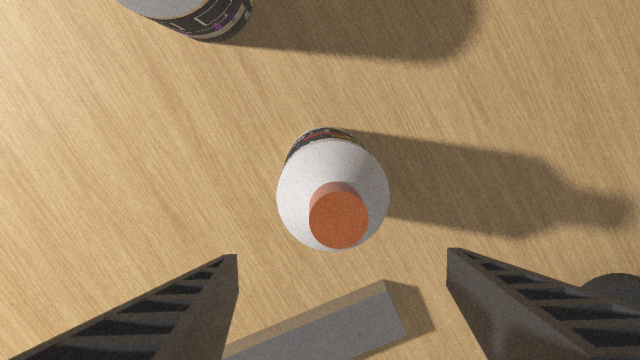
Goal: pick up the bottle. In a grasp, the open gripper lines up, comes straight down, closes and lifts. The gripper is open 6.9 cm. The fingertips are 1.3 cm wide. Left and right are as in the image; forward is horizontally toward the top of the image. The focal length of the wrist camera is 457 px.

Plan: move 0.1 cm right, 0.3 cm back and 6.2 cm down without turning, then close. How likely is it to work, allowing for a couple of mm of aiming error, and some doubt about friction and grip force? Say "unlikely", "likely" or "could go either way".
could go either way
